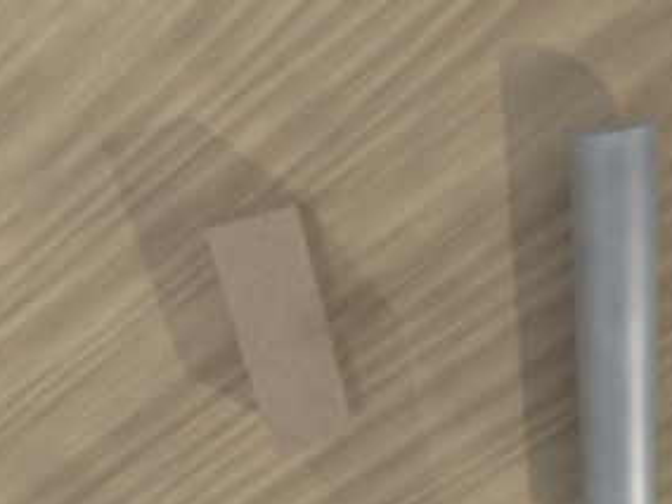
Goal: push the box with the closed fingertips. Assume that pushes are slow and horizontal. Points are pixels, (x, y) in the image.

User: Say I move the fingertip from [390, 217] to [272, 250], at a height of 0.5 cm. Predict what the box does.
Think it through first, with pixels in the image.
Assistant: In the image, it goes mostly left.
The center of mass is at [284, 326]. Projected to the push's height, it's at [284, 319].
The push's line passes above the center of mass.
Pushing left, above the center of mass, turns it counterclockwise.
Answer: It slides, and turns counterclockwise by about 30° (seen from above).
